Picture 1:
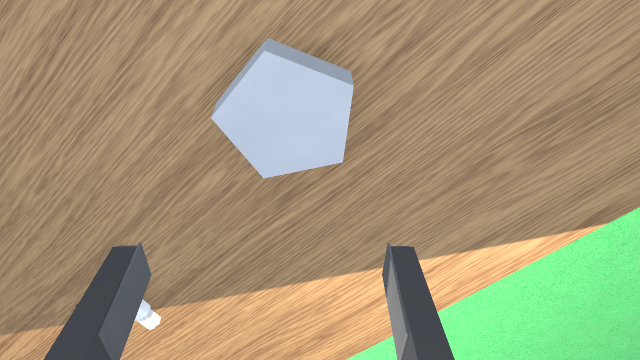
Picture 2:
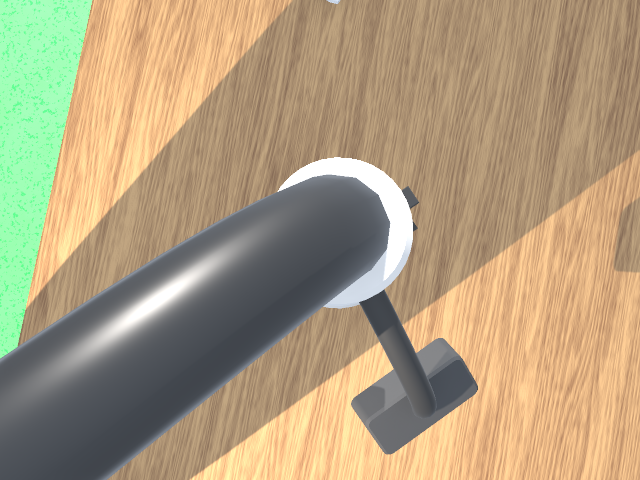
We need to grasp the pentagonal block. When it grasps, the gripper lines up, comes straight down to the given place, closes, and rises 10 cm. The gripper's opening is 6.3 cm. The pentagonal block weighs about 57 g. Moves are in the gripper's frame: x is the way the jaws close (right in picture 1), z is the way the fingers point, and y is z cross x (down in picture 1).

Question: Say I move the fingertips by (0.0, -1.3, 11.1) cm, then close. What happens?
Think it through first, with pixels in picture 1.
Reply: Open fingertips: (215, 55) and (353, 57)
Their height above the table: 2.0 cm
Way in: clear.
Between the pads: nothing. They close 0.3 cm short of it.
Answer: The fingers miss it, and close on air.

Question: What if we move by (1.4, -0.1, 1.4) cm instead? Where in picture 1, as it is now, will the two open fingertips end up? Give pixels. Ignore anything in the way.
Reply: (208, 221) and (423, 221)
